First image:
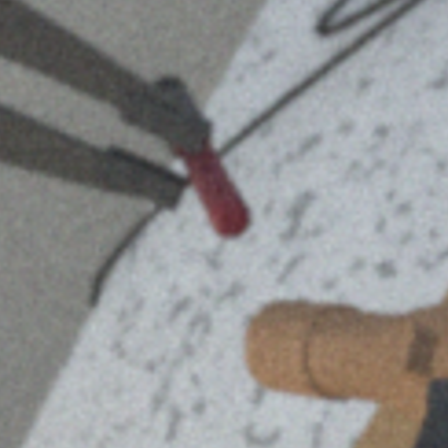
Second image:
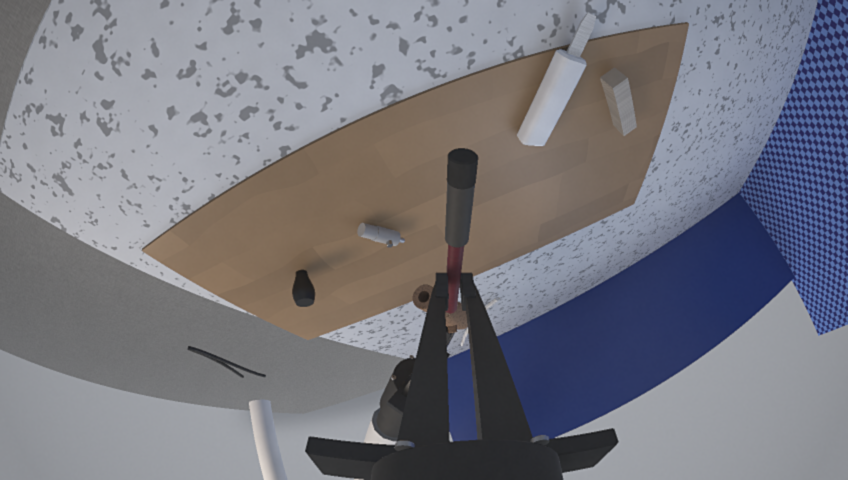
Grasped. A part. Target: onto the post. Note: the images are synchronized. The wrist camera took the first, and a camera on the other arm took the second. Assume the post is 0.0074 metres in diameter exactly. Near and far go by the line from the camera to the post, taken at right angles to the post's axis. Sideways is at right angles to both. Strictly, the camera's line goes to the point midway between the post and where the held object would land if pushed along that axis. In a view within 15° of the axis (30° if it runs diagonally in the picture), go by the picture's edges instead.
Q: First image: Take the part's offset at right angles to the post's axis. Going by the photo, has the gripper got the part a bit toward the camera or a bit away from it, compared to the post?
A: A bit away from the camera, 21.1 mm.
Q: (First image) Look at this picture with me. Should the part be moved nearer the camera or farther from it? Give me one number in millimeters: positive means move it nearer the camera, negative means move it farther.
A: +21.1 mm
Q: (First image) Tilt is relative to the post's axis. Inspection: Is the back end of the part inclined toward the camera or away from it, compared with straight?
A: The back end is inclined 4° toward the camera.
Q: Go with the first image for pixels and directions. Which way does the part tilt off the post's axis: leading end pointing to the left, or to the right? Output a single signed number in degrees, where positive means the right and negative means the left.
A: -30
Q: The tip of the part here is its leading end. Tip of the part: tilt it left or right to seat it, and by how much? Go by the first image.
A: Right by 30°
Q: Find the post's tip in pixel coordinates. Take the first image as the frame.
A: (233, 221)
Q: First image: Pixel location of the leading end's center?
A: (280, 345)
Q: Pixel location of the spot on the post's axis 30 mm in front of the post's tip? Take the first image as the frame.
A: (266, 283)
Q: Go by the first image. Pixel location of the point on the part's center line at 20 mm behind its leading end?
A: (353, 354)
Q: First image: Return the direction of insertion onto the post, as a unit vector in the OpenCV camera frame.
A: [-0.32, -0.34, 0.88]
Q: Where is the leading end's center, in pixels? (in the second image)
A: (423, 296)
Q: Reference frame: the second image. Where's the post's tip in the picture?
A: (450, 309)
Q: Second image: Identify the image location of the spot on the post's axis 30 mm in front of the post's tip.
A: (447, 333)
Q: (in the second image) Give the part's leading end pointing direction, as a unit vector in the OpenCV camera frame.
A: [-0.43, -0.40, -0.81]
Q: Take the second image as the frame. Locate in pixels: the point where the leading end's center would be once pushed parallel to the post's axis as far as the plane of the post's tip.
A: (423, 288)
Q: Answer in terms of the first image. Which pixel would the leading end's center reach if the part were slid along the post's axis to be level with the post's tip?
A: (270, 326)
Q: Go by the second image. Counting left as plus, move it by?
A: -16.1 mm
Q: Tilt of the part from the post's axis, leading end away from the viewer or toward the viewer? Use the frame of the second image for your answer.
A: Toward
